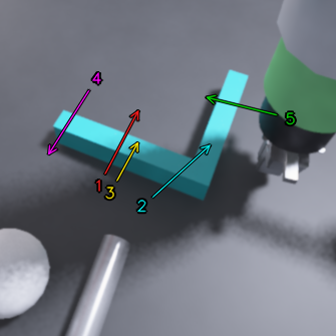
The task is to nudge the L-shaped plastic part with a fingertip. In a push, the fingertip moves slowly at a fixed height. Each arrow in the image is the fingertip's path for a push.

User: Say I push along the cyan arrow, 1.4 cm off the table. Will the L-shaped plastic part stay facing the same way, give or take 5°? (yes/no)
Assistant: no
